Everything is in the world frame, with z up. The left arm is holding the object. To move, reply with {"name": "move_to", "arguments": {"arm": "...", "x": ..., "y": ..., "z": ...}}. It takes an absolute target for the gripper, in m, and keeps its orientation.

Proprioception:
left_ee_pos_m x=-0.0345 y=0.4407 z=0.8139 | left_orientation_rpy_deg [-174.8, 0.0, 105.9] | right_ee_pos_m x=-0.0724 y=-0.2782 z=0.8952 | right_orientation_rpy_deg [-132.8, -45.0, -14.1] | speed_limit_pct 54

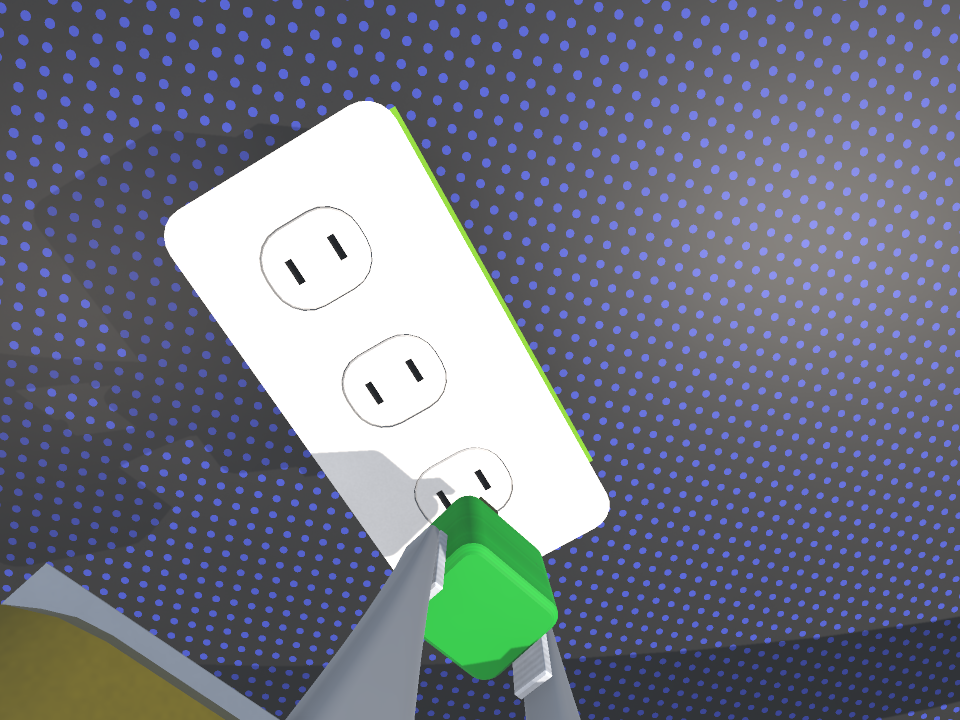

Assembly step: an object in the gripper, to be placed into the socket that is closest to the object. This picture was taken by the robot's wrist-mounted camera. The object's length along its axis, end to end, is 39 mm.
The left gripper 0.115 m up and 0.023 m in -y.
{"name": "move_to", "arguments": {"arm": "left", "x": -0.0345, "y": 0.4177, "z": 0.9289}}
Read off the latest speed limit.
54%
